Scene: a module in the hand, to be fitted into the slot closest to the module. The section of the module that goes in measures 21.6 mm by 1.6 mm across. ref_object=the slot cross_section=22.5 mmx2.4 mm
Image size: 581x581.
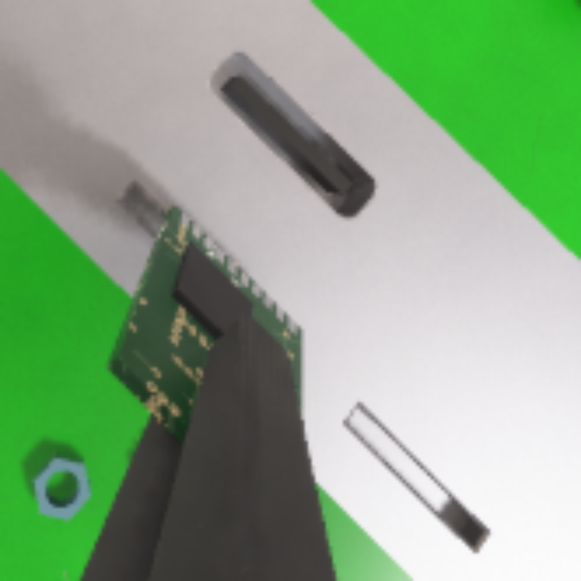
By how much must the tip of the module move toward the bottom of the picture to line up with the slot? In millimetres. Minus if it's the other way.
-1.2
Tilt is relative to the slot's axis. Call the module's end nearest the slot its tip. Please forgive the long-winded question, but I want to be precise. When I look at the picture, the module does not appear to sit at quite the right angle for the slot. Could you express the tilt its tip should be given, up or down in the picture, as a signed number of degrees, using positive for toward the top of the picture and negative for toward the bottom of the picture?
-13°
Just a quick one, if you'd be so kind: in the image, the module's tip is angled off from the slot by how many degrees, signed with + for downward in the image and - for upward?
-13°
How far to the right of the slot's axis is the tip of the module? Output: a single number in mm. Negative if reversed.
4.5
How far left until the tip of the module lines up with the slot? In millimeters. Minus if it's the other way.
4.5
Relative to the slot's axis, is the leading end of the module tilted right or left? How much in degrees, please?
11° right
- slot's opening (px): (189, 253)
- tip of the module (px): (233, 270)
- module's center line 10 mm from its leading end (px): (229, 300)
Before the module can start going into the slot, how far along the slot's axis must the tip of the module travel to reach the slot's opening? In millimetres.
Can't tell exactly from nearly end-on: roughly 7 to 24 mm. A look from the side would settle it.
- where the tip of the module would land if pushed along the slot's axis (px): (223, 262)
